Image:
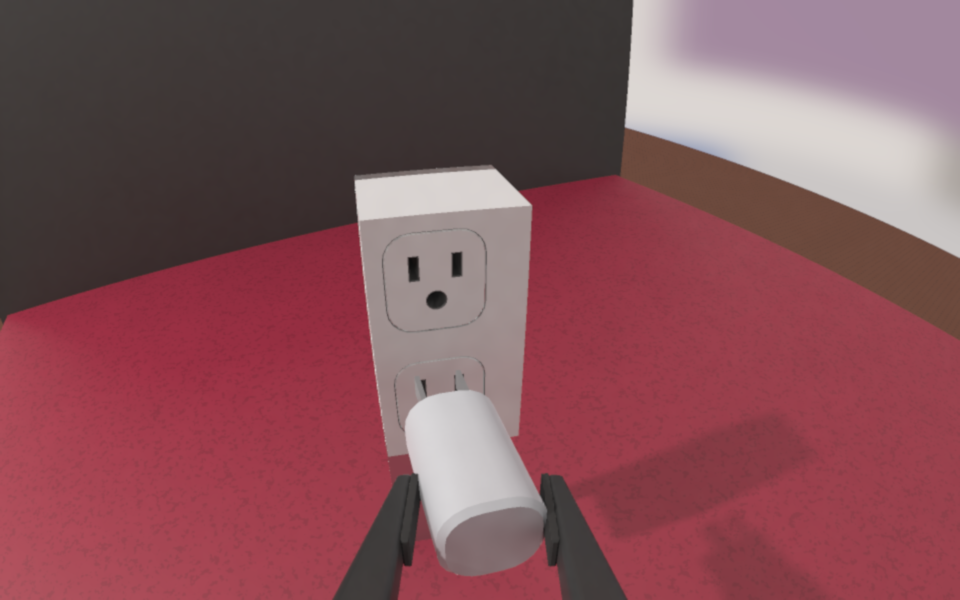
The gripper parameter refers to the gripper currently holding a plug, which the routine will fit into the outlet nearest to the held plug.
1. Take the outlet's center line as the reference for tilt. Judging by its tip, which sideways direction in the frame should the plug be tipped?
Right
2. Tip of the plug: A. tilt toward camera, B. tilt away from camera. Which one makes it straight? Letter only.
A
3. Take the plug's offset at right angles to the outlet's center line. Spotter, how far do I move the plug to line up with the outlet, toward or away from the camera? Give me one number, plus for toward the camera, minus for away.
-10.5 mm
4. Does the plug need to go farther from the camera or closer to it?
Farther from the camera, by 10.5 mm.
